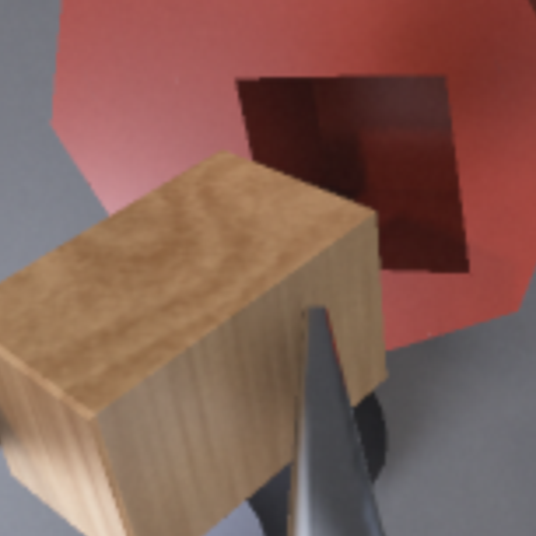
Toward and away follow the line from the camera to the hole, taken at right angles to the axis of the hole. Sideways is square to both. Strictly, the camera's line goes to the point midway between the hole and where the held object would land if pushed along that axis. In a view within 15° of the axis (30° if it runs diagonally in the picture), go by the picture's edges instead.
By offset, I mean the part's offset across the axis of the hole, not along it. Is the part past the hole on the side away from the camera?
Yes
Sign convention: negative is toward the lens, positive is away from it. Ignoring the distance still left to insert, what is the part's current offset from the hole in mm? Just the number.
1.5
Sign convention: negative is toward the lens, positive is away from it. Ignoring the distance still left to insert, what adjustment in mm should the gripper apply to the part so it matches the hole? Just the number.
-1.5
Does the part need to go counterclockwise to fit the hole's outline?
Yes
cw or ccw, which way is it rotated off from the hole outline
cw
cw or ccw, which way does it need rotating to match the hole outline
ccw
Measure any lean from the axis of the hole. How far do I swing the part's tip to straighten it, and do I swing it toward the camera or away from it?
14°, away from the camera
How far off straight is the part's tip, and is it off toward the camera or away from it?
14°, toward the camera
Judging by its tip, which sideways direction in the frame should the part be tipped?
Left
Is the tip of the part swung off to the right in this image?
Yes.
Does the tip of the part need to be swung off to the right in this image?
No.
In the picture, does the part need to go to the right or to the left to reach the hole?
It needs to go to the left.
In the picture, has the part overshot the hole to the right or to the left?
It has overshot to the right.
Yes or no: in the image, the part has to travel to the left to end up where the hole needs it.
Yes
